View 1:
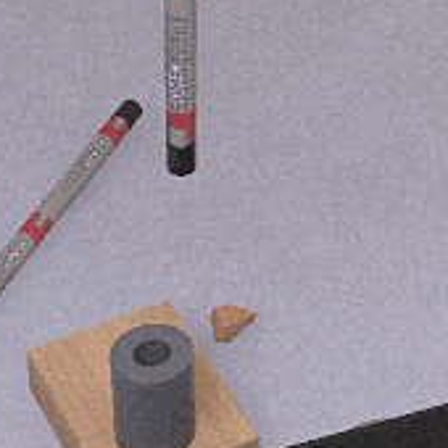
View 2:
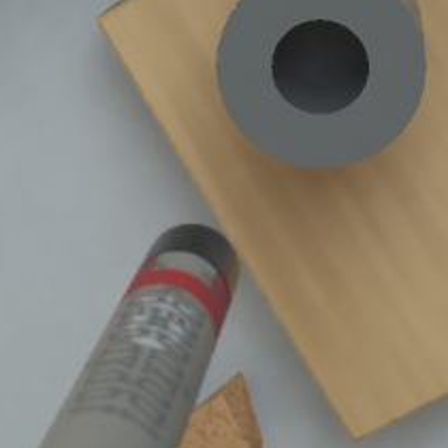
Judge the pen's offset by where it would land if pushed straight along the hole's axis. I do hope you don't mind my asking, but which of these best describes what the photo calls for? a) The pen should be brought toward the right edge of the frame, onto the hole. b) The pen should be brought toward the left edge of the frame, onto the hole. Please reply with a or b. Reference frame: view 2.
a

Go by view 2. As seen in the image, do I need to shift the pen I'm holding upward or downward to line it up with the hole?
upward

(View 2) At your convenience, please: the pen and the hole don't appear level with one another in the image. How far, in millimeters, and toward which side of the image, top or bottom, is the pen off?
Toward the bottom, 9.6 mm
